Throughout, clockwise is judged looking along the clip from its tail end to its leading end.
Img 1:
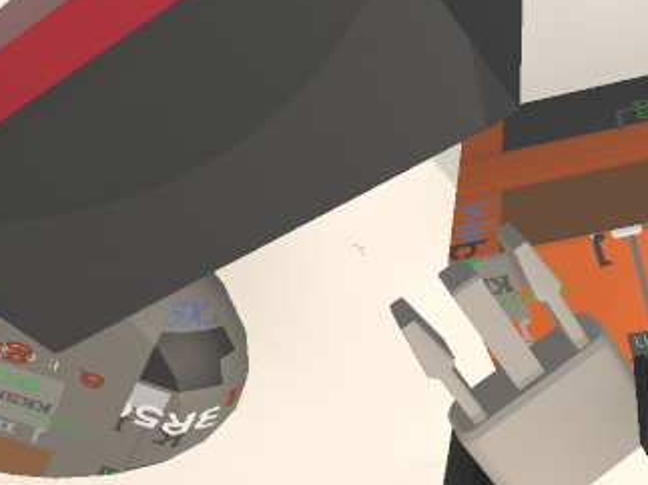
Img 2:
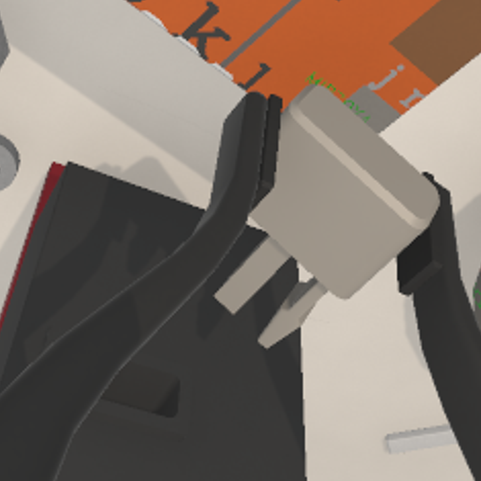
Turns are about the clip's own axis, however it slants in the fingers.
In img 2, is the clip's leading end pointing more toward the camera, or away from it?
Away
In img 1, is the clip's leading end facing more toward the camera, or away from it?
Toward
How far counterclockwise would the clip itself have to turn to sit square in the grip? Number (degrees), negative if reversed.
+26
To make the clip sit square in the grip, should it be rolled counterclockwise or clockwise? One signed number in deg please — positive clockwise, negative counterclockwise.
-26
